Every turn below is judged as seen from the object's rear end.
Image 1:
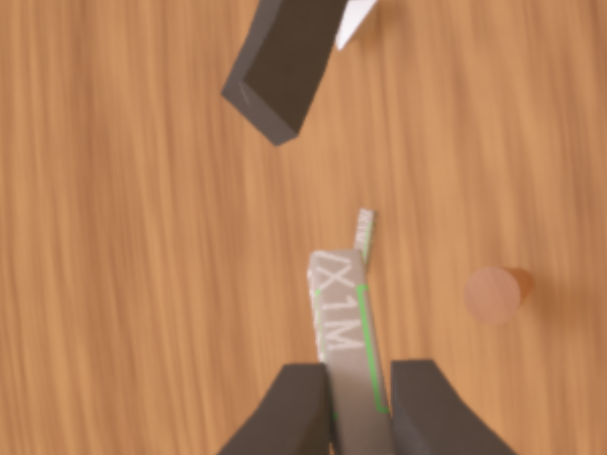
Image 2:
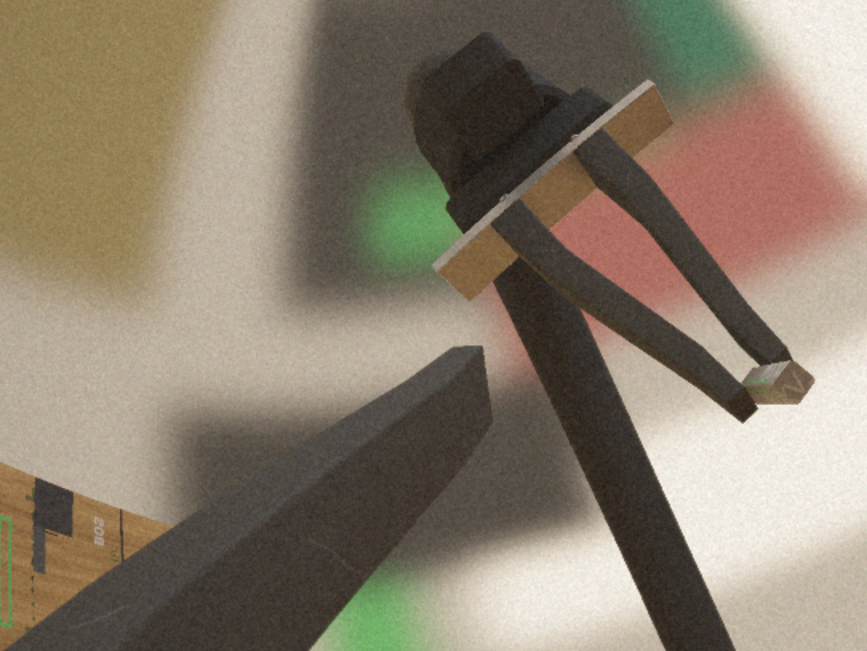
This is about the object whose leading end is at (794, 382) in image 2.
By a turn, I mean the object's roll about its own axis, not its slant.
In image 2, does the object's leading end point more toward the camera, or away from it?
toward
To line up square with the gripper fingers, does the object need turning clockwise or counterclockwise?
counterclockwise
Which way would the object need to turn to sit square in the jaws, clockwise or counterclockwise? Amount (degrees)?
9° counterclockwise
